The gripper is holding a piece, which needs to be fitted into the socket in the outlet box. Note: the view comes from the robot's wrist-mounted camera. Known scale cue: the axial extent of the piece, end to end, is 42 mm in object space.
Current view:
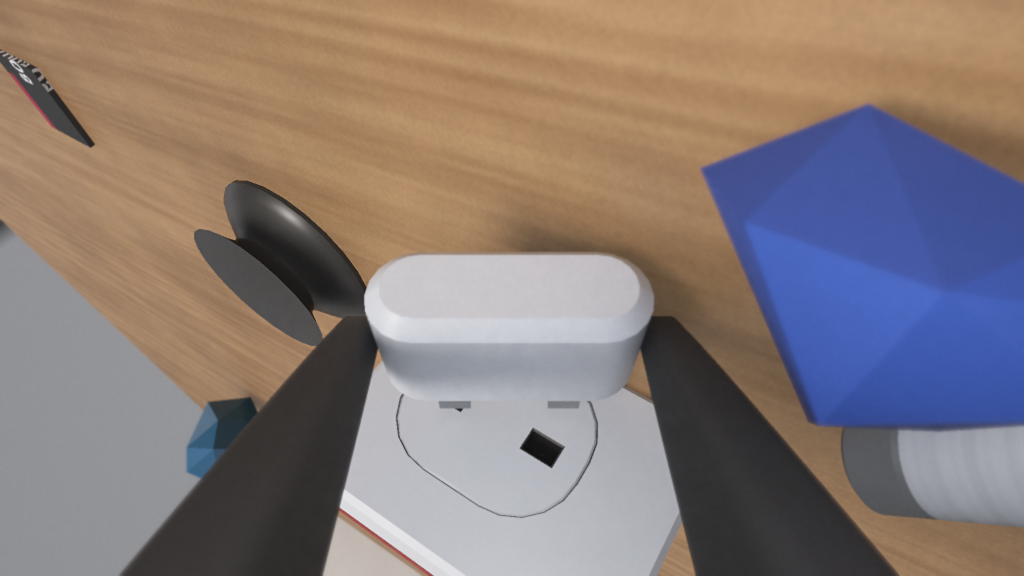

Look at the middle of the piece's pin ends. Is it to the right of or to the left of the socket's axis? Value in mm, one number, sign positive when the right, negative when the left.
3

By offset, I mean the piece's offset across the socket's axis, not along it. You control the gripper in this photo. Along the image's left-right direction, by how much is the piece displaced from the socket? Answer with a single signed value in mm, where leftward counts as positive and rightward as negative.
-3 mm

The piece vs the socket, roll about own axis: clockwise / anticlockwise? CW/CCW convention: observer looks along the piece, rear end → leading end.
Anticlockwise

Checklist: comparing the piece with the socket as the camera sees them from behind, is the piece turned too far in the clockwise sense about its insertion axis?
No

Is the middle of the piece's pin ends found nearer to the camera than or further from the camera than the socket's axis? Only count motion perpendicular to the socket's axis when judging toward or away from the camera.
Further

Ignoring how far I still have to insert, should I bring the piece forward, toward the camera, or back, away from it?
I should bring it forward.
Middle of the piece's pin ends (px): [509, 400]
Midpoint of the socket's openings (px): [496, 419]
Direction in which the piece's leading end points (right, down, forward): [0.00, 0.57, 0.83]
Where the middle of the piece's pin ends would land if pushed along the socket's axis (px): [509, 405]
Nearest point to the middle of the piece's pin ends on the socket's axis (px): [496, 415]
